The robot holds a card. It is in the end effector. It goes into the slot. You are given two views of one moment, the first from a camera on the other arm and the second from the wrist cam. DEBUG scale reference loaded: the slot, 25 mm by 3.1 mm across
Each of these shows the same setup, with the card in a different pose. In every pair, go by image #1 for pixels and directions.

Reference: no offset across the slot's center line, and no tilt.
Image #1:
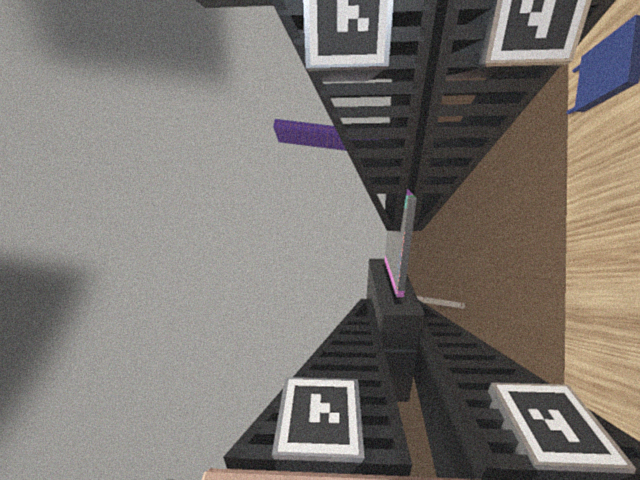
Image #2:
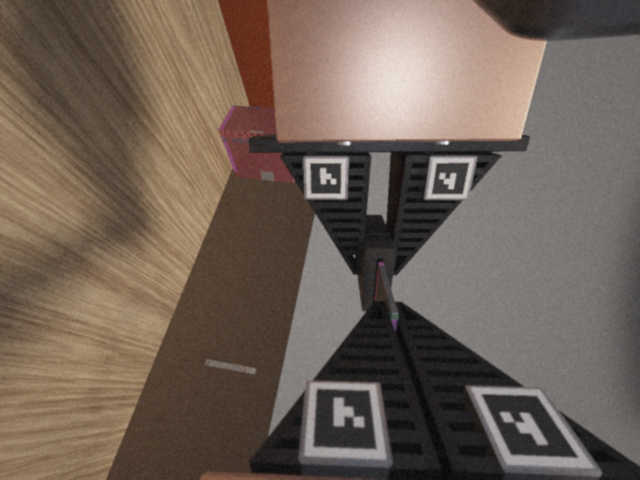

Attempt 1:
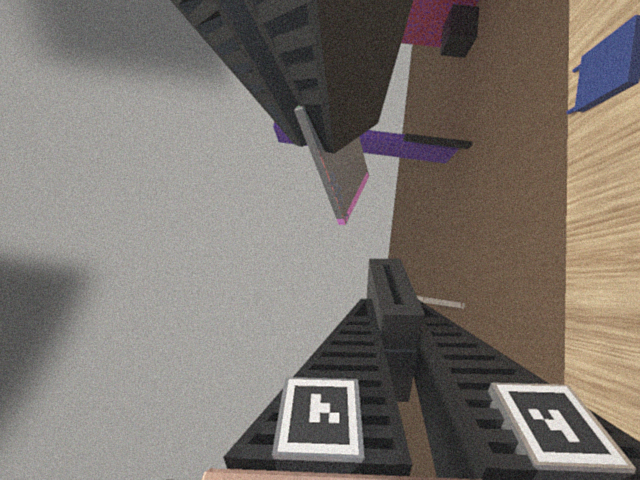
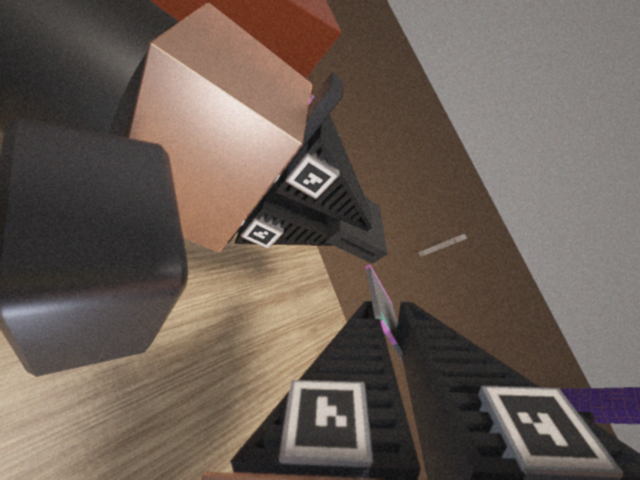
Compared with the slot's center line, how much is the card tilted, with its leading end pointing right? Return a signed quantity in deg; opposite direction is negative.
15
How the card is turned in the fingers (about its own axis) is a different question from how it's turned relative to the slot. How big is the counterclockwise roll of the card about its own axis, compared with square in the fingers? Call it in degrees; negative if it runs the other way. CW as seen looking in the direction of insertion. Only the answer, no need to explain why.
29
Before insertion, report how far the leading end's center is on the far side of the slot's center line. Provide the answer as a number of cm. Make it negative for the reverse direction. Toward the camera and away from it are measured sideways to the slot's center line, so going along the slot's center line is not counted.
-0.52
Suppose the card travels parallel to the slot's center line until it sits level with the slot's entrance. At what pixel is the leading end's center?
(352, 286)
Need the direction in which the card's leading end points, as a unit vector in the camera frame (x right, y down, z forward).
[0.33, 0.72, 0.61]

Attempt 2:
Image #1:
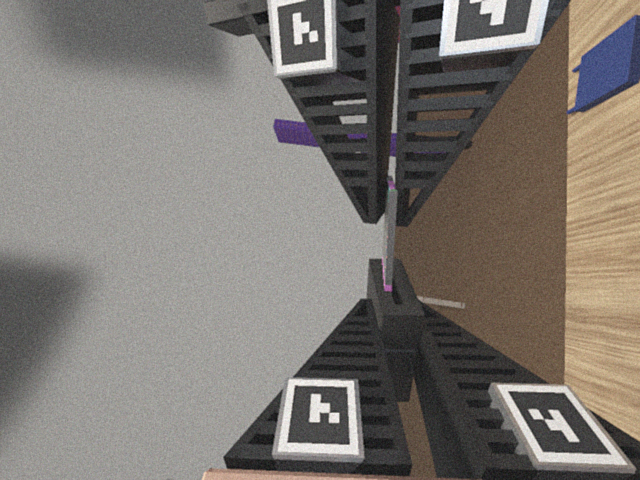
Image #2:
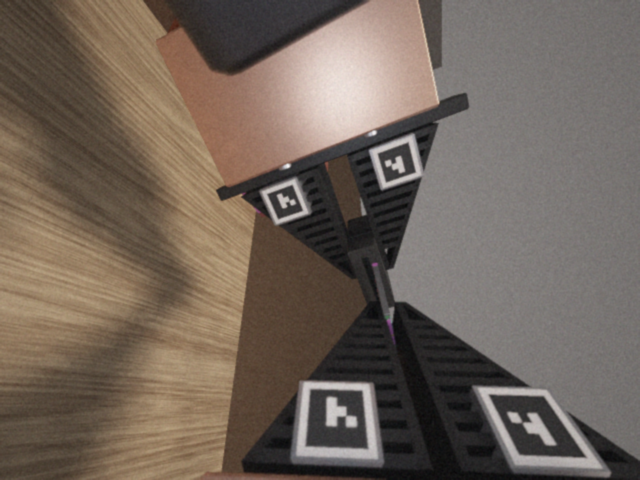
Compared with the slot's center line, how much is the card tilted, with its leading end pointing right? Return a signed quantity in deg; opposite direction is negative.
2
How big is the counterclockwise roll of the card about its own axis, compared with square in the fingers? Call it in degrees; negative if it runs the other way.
13
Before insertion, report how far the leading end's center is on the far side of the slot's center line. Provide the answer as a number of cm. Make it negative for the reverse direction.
0.07
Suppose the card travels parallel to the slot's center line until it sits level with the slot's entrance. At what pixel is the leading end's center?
(385, 280)
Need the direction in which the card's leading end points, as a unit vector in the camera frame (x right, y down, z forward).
[0.04, 0.92, 0.38]

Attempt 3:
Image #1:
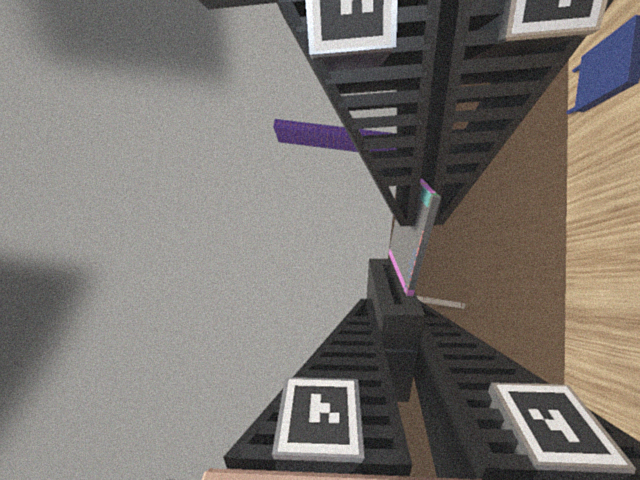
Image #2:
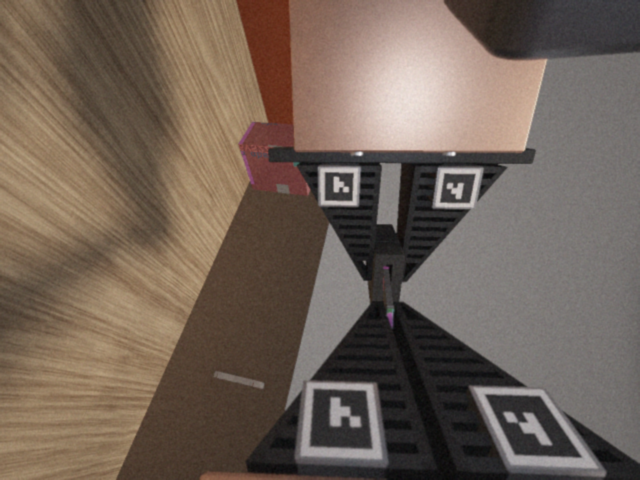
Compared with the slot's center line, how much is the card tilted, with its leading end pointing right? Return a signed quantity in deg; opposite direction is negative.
-5
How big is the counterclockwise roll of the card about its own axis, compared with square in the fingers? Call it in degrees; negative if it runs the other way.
3
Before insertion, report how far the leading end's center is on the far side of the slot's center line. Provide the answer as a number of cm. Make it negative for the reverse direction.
-0.14
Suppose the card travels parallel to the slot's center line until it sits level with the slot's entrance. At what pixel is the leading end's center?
(397, 285)
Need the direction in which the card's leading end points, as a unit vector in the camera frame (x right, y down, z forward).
[-0.06, 0.87, 0.50]

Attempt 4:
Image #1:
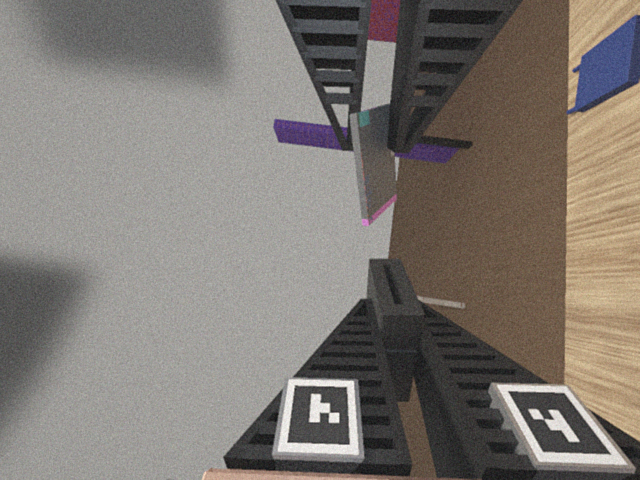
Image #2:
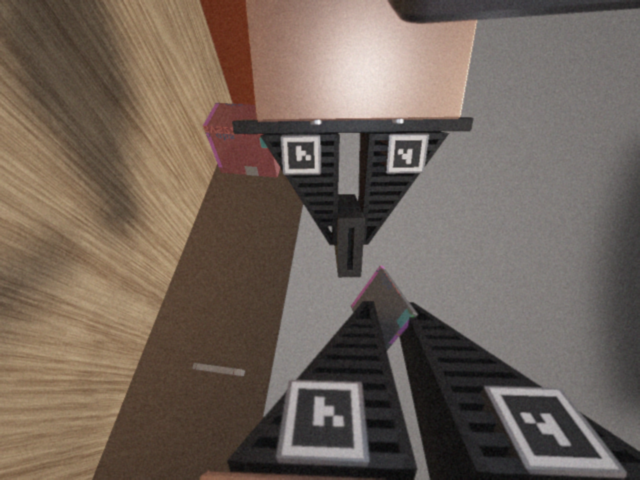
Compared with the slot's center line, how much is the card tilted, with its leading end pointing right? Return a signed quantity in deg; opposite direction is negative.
9
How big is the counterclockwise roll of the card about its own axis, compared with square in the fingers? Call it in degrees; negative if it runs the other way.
-31
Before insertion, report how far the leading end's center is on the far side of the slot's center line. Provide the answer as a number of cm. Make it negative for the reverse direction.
0.46
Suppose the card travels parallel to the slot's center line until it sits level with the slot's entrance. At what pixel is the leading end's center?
(376, 273)
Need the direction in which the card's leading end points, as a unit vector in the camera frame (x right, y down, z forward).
[0.17, 0.89, 0.43]

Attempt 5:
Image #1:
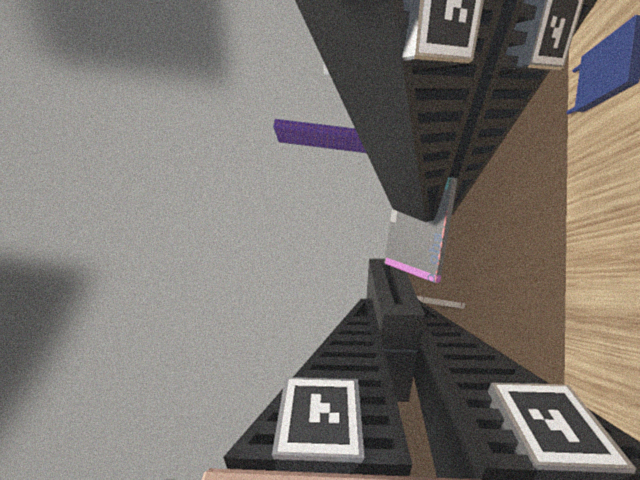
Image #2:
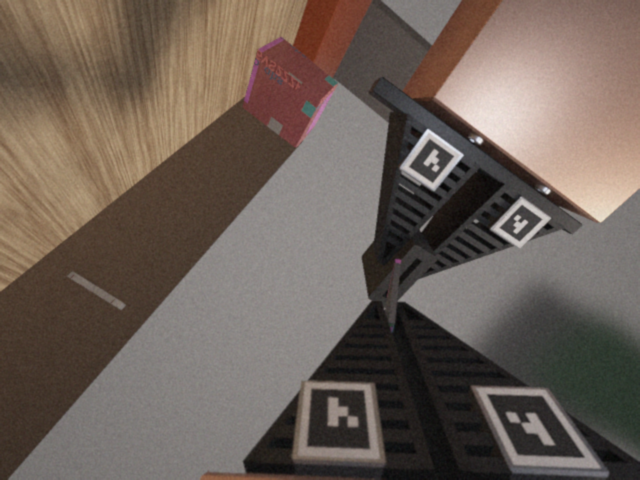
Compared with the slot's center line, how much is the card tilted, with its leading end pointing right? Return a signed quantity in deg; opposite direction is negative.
-1
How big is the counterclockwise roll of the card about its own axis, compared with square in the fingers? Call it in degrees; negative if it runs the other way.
-2
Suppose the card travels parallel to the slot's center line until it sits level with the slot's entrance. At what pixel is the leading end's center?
(407, 282)
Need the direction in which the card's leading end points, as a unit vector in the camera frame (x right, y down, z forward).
[-0.10, 0.98, 0.16]
